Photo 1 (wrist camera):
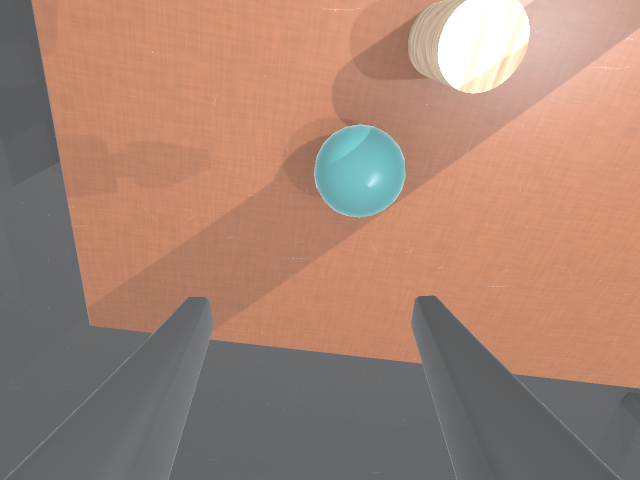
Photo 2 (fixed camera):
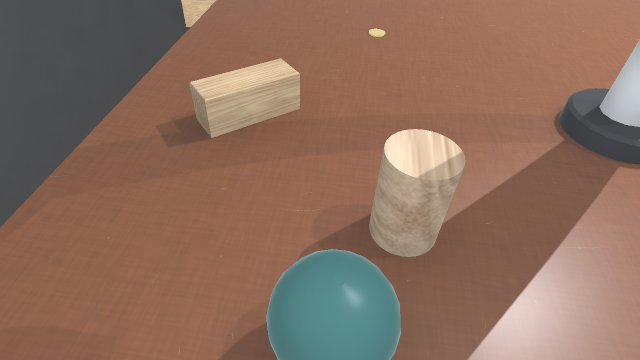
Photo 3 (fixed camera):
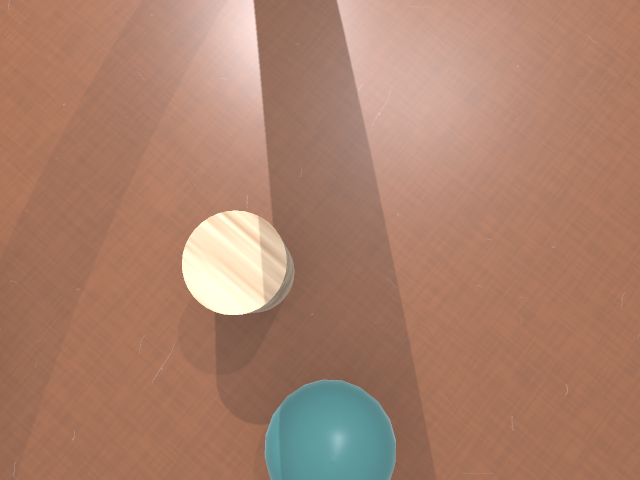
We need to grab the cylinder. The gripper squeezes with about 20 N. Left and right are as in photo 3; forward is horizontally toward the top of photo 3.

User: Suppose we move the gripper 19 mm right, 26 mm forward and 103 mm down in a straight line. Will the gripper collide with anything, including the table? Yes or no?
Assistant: No
